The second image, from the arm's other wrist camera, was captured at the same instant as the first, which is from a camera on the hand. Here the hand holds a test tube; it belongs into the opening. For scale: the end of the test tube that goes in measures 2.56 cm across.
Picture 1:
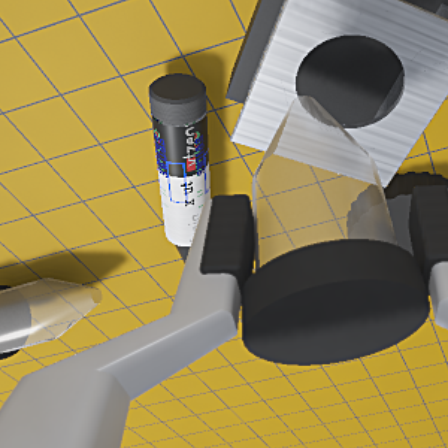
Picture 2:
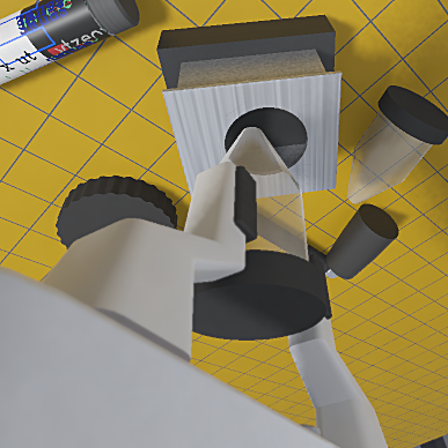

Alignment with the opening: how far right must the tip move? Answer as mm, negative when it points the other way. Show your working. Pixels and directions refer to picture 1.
Tip at (303, 106), opening at (350, 84)
Gap along the axis ≈ 9.4 mm
Pushed straight in, it lands at (304, 84)
Its miss has a component of 46.3 px left
Scale that way ≈ 4.04 px/mm
Offset = 46.3 / 4.04 = 11.5 mm
Answer: 11.5

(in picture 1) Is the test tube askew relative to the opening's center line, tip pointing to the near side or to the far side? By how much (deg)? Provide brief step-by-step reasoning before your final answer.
Tip at (303, 106)
50 mm back along its center line: (335, 309)
If it were straight, that would be at (299, 288)
The difference has a component of 27.4 px to the far side
At about 3.7 px/mm, that's 27.4 / 3.7 = 7.4 mm
Its rear end leans asin(7.4 / 50) = 9° that way, so its tip points to the near side
Answer: 9° to the near side

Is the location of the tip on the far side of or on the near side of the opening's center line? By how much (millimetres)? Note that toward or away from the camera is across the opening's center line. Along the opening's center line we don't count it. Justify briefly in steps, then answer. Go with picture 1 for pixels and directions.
Picture 1: tip at (303, 106), opening at (350, 84)
Picture 2: tip at (252, 134), opening at (266, 143)
Let g be the gap along the axis, d the offset away from picture 1's camera, and s the offset to the right in picture 1
s ≈ -11.5 mm
In picture 1 it looks 3.7 mm out along the axis: 0.54 g + 0.84 d + 0.07 s = 3.7
In picture 2 it looks -3.7 mm across the axis (right is positive): -0.93 d + 0.37 s = -3.7
Solving: g = 9.3 mm, d = -0.6 mm
Answer: 0.6 mm to the near side

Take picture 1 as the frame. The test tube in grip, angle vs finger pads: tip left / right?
Left
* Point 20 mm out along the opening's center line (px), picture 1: (356, 133)
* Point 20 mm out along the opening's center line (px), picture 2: (273, 184)
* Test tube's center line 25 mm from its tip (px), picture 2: (252, 204)
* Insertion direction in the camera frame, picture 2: [-0.12, -0.64, 0.76]
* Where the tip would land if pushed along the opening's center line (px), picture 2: (250, 117)
